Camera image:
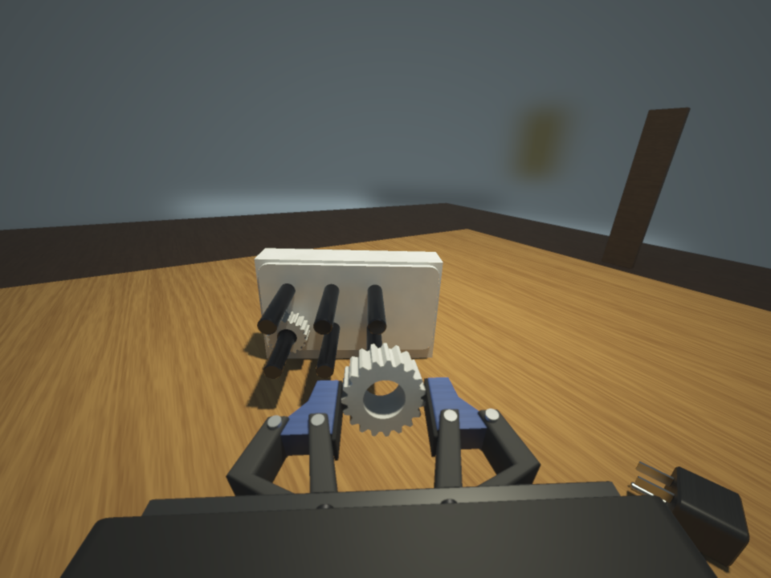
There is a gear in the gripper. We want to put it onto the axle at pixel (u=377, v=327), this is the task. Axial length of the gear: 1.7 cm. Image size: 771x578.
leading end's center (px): [381, 378]
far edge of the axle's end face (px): [377, 334]
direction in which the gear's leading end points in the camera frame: [-0.10, -0.22, 0.97]
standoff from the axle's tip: 79.8 mm
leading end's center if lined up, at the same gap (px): [382, 412]
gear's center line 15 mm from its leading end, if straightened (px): [382, 402]
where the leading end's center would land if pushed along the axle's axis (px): [376, 301]
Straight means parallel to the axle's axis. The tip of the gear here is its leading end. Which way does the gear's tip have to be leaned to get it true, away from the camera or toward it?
Toward
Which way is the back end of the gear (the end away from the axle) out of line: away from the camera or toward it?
Toward it
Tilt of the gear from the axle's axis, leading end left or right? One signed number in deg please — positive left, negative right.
2
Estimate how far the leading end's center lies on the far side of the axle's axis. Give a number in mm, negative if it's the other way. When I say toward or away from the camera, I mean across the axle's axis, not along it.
-20.1
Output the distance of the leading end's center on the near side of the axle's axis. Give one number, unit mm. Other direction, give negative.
20.1
